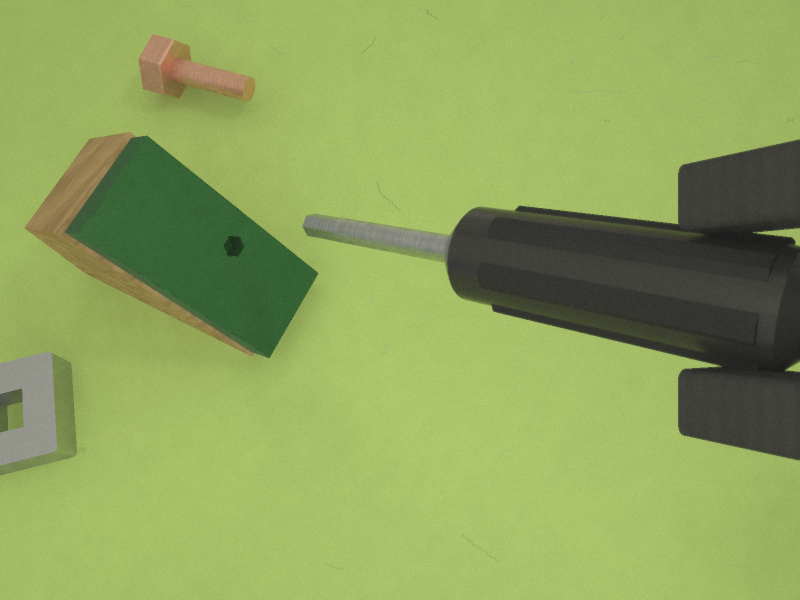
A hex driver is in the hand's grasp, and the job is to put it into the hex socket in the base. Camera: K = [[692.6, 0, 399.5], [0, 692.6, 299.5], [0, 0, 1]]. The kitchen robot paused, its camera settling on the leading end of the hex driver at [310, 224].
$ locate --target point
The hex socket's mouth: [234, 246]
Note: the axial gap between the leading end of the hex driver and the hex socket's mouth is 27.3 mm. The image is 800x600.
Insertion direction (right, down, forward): [-0.66, -0.12, 0.74]
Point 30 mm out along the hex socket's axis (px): [301, 254]
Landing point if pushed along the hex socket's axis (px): [248, 220]
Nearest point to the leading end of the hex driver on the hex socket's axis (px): [294, 253]
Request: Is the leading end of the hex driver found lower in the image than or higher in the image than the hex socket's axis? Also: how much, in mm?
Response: 6.7 mm higher
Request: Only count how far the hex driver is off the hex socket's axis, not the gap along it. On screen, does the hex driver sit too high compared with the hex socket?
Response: Yes
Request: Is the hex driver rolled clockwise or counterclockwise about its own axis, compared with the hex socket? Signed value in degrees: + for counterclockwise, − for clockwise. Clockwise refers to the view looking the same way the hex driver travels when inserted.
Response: 14
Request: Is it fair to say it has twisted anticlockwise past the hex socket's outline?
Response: Yes
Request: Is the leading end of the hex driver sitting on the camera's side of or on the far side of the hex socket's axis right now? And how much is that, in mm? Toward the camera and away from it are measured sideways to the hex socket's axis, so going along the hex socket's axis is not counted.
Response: 3.4 mm to the far side
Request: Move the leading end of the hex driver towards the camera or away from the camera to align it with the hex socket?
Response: Towards
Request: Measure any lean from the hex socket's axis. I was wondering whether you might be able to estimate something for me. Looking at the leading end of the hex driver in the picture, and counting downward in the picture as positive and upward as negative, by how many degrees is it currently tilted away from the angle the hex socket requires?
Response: -4°
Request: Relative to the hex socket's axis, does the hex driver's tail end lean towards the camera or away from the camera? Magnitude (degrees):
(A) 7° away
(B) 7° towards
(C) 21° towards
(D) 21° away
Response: A
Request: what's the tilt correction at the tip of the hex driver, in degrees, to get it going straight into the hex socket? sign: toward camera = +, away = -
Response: -7°
